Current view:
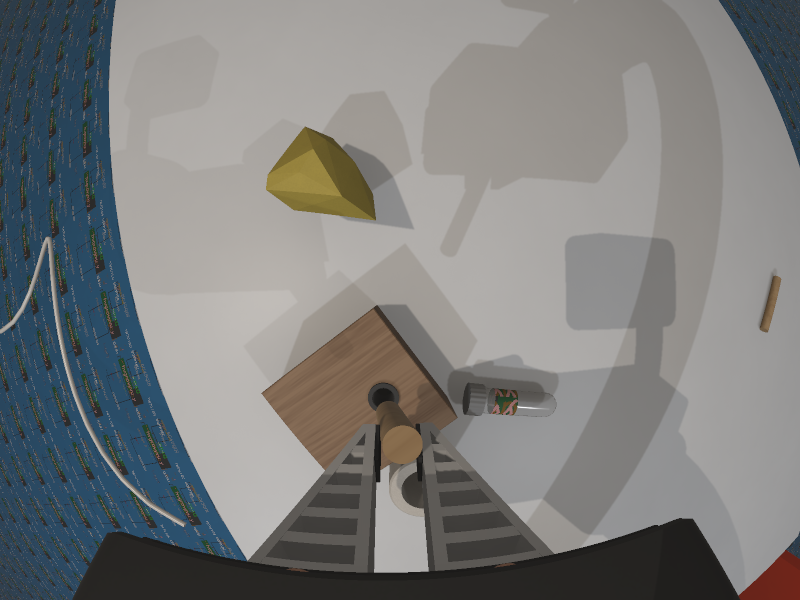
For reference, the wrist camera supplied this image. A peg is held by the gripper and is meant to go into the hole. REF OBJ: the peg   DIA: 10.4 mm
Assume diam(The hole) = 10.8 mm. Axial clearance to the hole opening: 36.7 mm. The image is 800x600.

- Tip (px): [388, 413]
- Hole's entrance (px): [383, 398]
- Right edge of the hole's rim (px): [393, 399]
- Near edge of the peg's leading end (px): [389, 400]
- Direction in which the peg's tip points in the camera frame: [-0.09, 0.17, 0.98]
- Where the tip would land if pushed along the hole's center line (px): [389, 389]
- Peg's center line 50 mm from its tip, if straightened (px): [386, 471]
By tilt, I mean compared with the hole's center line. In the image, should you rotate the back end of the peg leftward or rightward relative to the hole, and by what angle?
Leftward, 3.6°
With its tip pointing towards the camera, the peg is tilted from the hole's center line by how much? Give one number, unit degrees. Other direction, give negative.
-11.2
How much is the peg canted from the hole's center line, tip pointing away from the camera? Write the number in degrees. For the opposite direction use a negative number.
11.2
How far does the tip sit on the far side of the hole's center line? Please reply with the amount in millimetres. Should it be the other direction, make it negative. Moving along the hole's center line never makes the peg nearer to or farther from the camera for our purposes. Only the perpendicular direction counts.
-5
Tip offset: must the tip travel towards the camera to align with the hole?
No
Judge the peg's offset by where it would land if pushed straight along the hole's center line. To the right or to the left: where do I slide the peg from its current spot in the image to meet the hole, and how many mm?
To the left, 3 mm
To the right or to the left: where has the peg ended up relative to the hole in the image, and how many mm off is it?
To the right, 3 mm
